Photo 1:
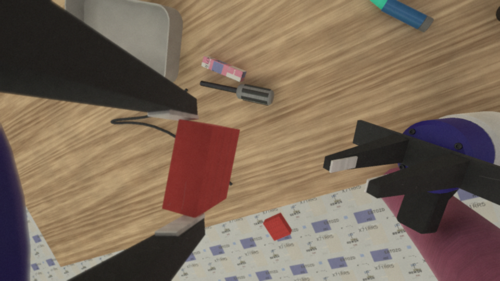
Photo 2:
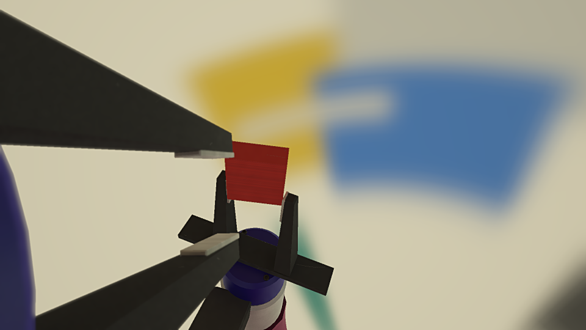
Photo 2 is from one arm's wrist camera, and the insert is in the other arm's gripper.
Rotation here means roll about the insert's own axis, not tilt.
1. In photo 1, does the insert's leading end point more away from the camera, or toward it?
away
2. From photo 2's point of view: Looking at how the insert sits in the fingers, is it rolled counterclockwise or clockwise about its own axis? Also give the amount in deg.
counterclockwise, 15°
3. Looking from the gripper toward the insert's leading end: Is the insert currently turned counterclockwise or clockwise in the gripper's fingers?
clockwise
